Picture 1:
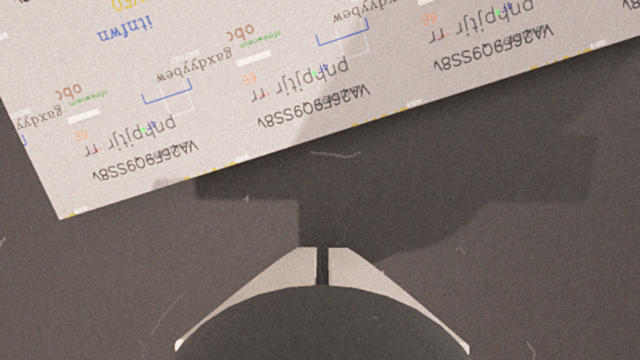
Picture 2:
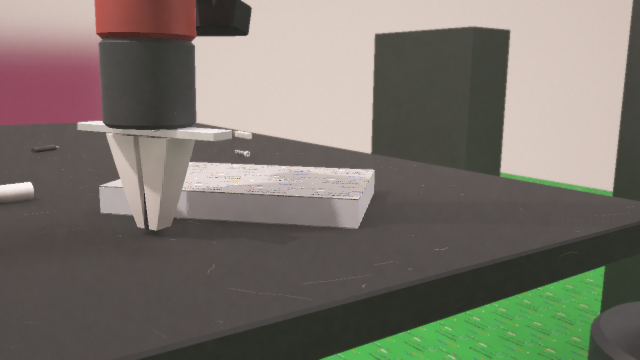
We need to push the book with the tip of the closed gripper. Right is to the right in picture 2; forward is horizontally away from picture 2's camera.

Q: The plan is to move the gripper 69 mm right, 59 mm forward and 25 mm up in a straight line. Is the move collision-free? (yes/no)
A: no
